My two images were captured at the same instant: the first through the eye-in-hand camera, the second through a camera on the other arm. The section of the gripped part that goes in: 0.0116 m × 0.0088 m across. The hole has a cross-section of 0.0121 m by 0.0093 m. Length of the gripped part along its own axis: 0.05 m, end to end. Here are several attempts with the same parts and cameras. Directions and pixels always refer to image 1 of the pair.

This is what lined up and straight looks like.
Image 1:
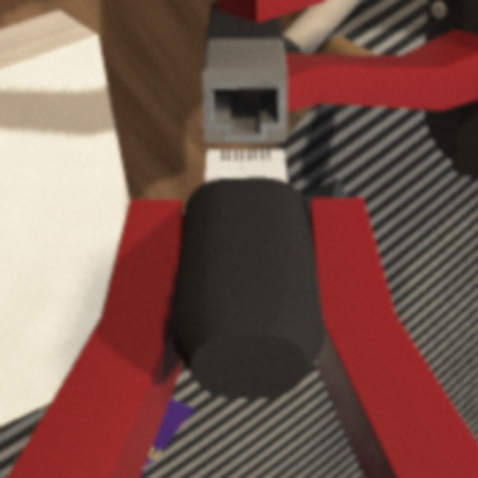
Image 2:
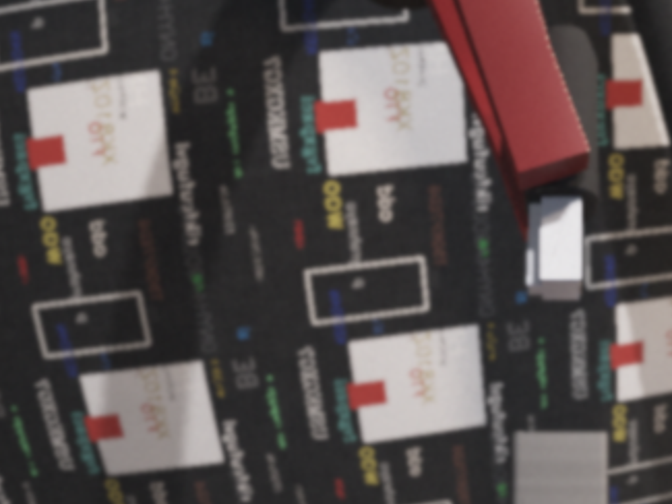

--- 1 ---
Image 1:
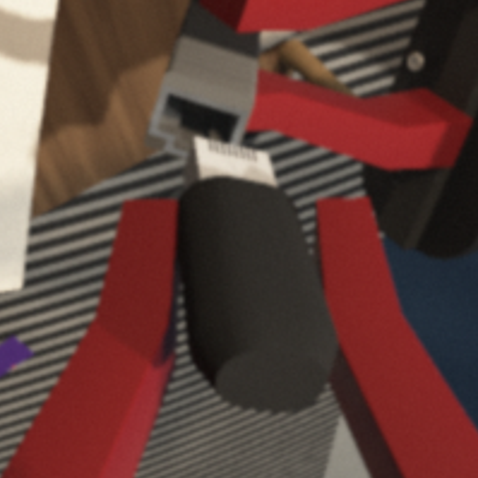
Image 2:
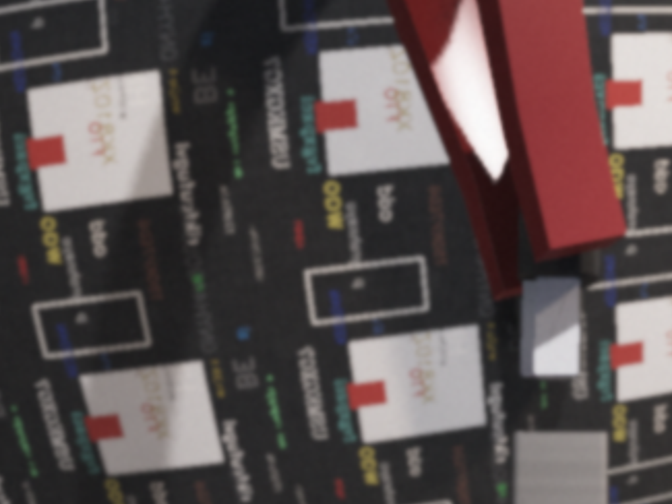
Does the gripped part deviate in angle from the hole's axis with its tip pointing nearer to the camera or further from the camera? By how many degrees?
nearer, 0.5°

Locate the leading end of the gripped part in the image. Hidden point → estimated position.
(224, 162)

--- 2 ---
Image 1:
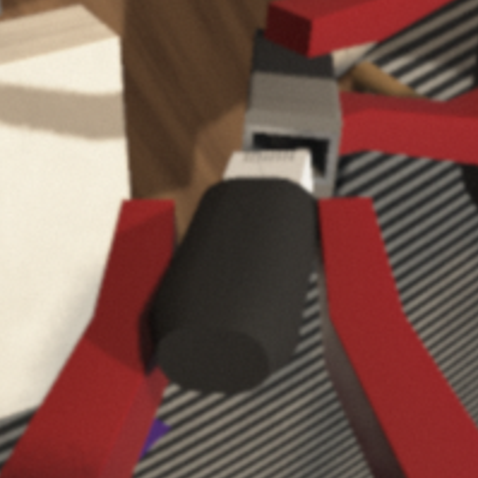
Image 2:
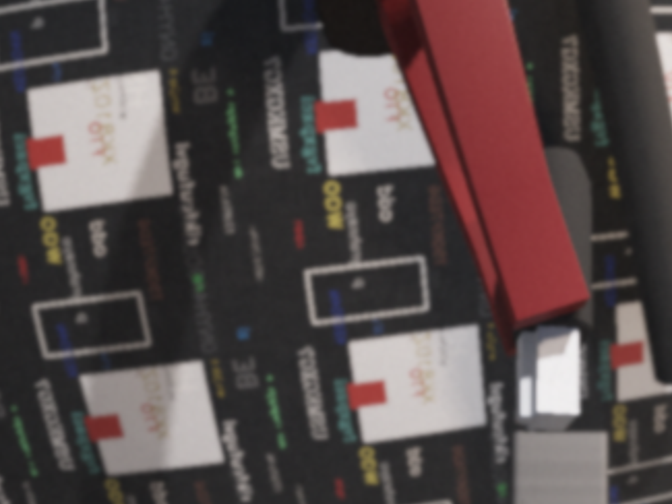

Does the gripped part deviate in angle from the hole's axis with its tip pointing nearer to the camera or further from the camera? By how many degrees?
further, 0.5°

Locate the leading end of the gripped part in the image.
(273, 170)
